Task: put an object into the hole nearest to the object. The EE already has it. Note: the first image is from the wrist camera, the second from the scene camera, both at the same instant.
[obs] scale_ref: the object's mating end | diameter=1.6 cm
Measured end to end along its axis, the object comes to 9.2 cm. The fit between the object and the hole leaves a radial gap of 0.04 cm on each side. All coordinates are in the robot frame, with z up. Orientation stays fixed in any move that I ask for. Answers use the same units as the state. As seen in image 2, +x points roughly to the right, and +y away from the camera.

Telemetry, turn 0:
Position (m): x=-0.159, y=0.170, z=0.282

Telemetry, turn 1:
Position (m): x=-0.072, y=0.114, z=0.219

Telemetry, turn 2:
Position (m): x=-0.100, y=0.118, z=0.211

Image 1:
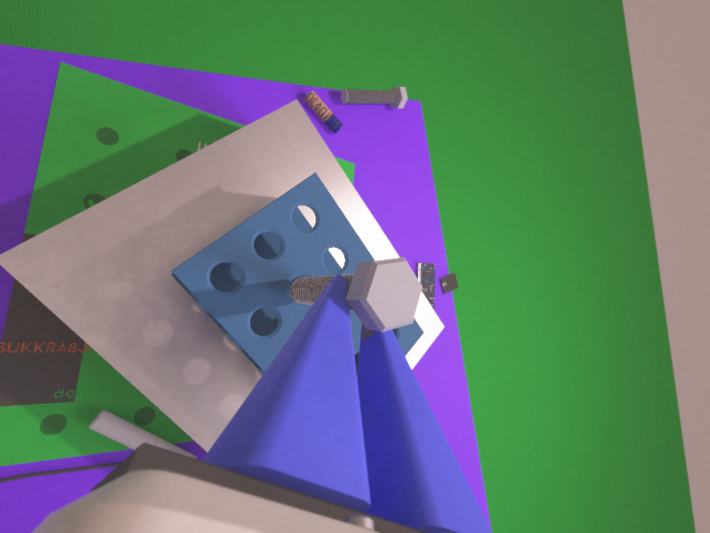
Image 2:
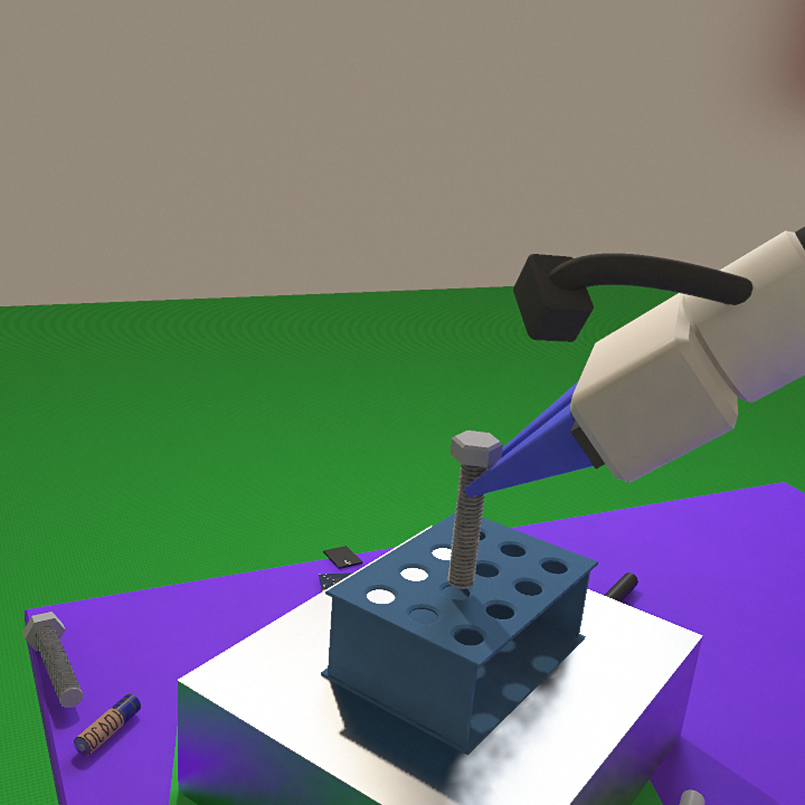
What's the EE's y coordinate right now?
0.118 m
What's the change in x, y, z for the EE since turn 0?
x=0.059, y=-0.052, z=-0.071
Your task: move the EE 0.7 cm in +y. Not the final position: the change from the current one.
x=0.000, y=0.007, z=0.000
